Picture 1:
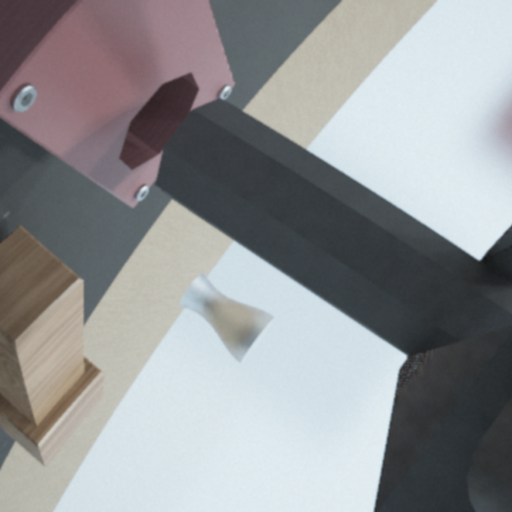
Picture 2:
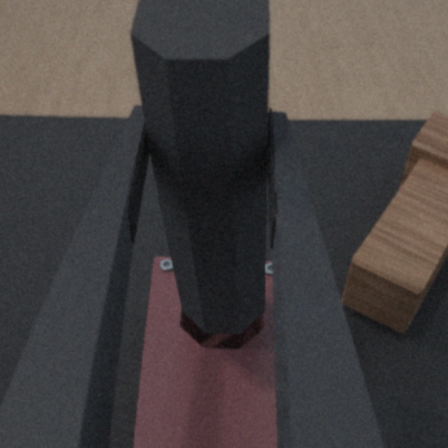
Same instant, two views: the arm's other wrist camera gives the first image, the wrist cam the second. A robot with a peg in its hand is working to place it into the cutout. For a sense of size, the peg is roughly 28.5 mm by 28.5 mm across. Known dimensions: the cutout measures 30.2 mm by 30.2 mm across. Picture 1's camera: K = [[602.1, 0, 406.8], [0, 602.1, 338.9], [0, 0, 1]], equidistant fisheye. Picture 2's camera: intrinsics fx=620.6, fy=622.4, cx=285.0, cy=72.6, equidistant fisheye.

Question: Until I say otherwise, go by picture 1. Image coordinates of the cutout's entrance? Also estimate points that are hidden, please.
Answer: (160, 121)

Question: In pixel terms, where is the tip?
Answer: (193, 148)

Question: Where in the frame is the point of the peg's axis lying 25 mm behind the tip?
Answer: (266, 194)

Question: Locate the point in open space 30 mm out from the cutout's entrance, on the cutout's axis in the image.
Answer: (241, 182)

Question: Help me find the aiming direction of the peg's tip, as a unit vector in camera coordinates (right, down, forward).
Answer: [-0.83, -0.55, -0.01]

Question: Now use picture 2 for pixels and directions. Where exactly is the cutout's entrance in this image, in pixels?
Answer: (222, 314)

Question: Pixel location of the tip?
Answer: (223, 297)

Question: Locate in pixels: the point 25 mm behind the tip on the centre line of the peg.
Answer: (220, 259)

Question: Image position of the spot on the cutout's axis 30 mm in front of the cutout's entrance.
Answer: (223, 264)

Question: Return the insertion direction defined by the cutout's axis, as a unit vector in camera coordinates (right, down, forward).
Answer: [-0.09, 0.83, 0.55]

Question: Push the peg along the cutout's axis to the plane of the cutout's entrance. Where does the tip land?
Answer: (223, 318)

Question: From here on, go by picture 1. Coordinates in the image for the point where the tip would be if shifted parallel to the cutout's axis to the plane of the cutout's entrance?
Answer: (157, 121)

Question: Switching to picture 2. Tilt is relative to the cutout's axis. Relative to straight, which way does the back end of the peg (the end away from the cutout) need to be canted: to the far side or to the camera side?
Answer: Far side

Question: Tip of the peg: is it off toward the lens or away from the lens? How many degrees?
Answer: Away from the lens, 7°

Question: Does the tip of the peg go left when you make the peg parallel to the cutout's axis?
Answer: yes

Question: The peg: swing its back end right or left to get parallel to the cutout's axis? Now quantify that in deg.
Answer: 3° right

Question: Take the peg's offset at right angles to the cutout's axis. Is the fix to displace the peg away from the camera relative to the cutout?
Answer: Yes

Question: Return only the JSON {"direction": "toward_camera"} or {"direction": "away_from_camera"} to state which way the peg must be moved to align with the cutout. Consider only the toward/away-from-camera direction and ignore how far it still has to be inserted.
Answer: {"direction": "away_from_camera"}

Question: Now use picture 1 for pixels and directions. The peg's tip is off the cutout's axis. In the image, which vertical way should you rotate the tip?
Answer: Up
